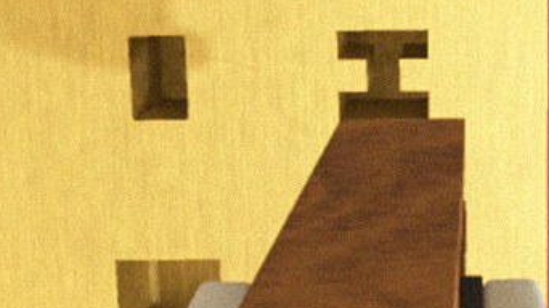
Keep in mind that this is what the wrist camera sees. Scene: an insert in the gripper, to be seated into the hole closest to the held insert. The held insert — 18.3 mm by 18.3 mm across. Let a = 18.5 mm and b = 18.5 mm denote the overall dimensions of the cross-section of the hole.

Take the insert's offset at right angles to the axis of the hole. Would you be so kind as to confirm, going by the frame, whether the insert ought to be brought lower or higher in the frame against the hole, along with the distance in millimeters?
Higher, 5 mm

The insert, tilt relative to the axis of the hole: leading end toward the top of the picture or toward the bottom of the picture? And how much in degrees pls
1° up

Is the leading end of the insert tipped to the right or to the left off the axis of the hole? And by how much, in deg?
1° right

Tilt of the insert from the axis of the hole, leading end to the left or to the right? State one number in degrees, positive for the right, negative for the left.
1
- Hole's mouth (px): (383, 75)
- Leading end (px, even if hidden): (404, 178)
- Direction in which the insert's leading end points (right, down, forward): [0.03, -0.21, 0.98]

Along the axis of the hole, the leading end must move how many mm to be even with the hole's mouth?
Unclear from nearly end-on: roughly 62 to 91 mm. A look from the side would settle it.
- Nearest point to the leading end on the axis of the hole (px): (360, 143)
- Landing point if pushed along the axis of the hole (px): (415, 101)
